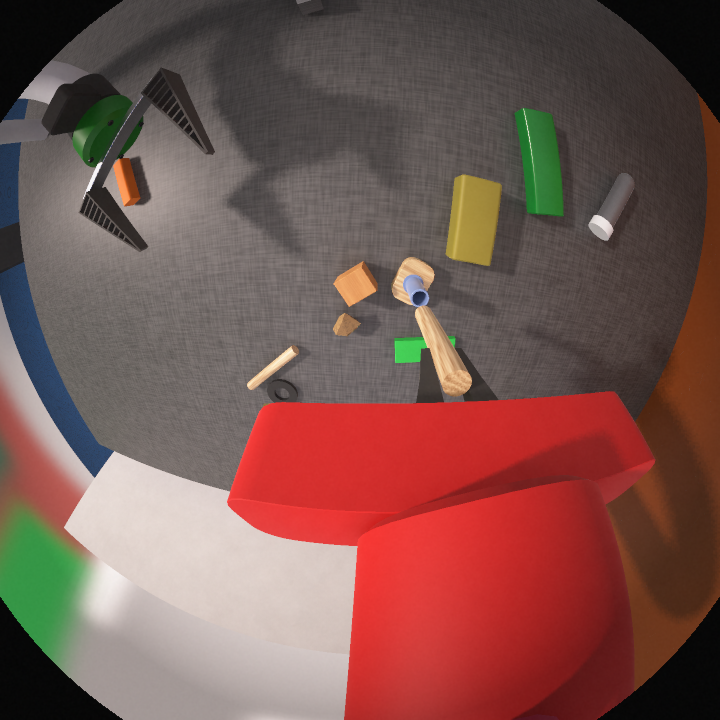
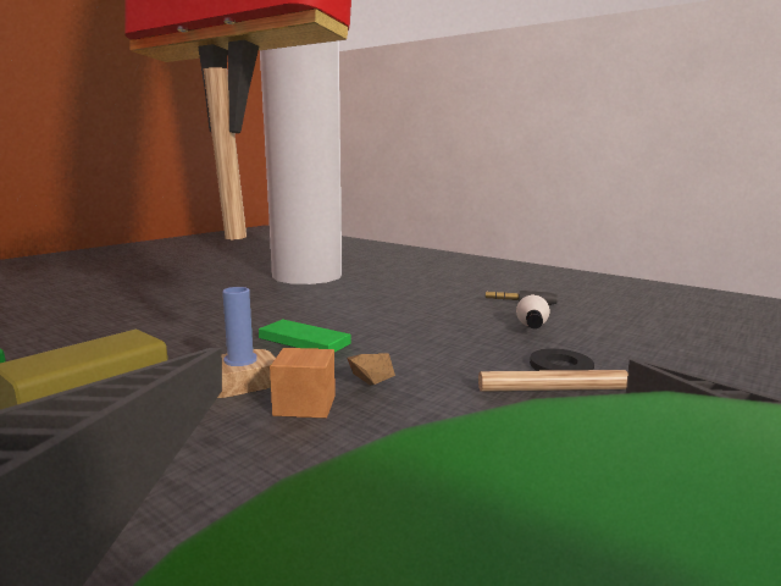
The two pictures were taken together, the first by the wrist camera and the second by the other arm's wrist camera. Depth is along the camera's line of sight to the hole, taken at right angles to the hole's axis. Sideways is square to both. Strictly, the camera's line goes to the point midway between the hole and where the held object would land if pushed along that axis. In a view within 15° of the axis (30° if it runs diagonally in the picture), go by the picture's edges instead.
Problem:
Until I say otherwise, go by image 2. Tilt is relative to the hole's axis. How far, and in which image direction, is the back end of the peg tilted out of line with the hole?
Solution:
3° to the left

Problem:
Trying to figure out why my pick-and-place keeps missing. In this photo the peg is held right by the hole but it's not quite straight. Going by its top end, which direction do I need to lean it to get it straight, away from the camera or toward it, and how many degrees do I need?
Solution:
Away from the camera, 3°

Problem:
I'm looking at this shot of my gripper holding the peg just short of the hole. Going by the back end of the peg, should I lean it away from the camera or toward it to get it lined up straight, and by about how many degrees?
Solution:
Away from the camera, 3°

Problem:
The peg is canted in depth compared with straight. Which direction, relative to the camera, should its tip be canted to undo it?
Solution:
Toward the camera

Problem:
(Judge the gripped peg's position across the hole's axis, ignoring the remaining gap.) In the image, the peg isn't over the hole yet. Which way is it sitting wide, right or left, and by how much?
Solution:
Right, 1.9 mm

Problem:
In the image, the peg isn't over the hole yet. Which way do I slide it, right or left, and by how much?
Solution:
Left, 1.9 mm
